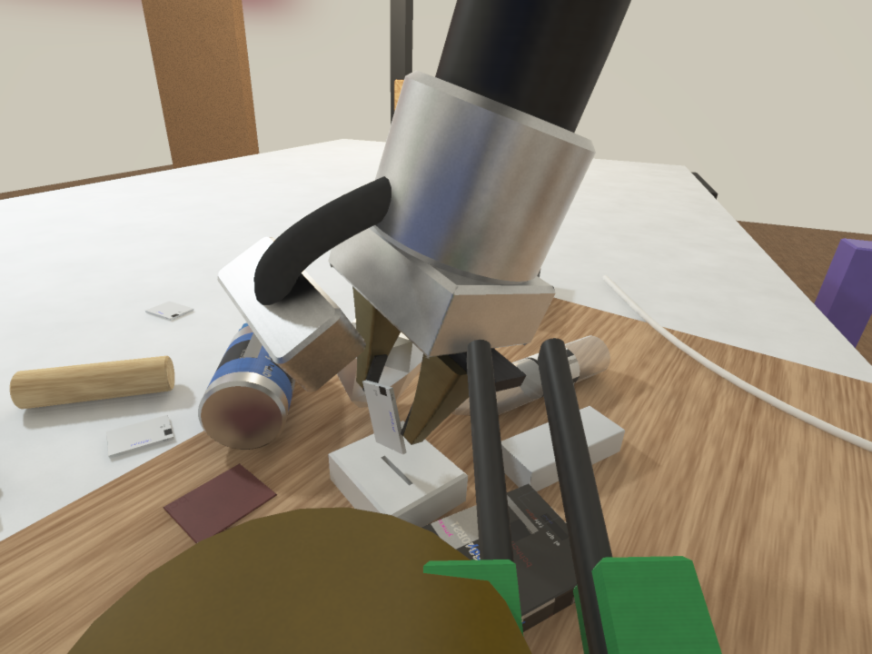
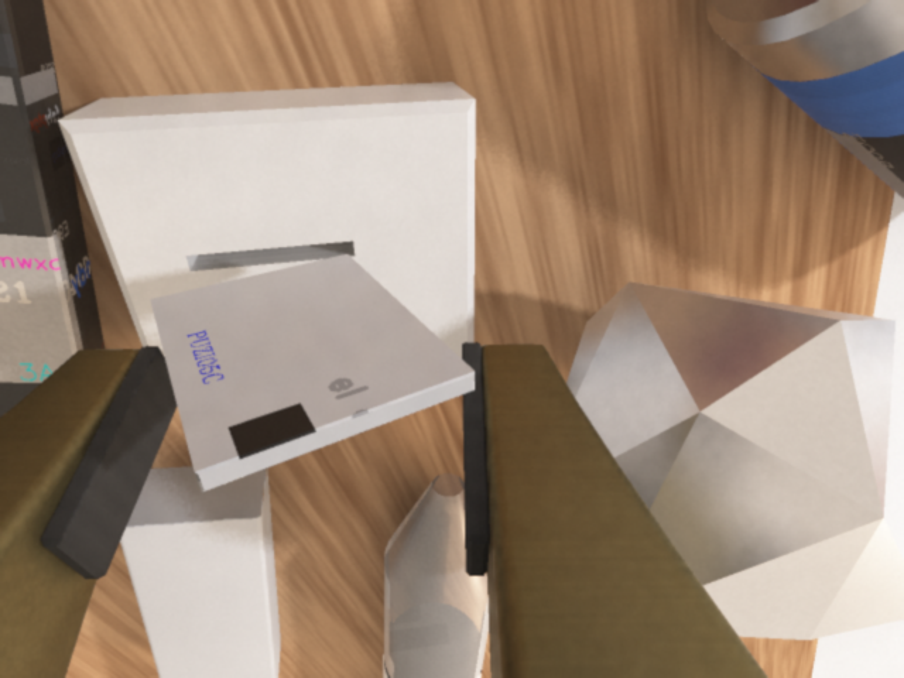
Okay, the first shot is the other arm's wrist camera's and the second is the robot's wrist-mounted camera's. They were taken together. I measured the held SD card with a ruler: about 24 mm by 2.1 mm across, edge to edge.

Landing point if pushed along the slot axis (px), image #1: [390, 473]
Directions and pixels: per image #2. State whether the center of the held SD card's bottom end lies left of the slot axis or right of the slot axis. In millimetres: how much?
Left, 1.3 mm
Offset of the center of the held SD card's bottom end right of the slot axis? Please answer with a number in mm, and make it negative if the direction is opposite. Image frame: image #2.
-1.3
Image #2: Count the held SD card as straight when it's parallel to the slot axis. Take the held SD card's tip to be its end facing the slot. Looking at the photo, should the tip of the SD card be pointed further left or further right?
It should be pointed further right.
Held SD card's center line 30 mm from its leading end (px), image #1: [378, 388]
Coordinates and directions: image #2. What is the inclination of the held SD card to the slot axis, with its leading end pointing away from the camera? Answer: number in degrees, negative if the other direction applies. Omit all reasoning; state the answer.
7.5
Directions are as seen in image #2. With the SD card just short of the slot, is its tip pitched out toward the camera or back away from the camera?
Back away from the camera
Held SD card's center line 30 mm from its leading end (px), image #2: [343, 413]
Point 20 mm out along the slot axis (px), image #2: [260, 321]
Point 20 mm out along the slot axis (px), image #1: [396, 437]
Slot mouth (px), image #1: [396, 470]
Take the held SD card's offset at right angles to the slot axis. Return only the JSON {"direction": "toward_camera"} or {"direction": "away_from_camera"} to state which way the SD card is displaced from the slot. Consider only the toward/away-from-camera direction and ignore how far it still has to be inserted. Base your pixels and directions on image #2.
{"direction": "toward_camera"}
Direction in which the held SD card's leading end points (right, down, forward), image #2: [-0.50, -0.45, 0.74]
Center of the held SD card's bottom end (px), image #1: [390, 447]
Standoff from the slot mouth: 15.9 mm
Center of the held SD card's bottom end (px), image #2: [257, 281]
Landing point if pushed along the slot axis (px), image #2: [267, 234]
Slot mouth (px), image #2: [272, 256]
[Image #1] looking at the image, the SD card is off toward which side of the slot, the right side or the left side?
the left side
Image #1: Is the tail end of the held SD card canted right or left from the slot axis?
Left
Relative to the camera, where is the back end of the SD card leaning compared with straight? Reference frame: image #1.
Away from the camera
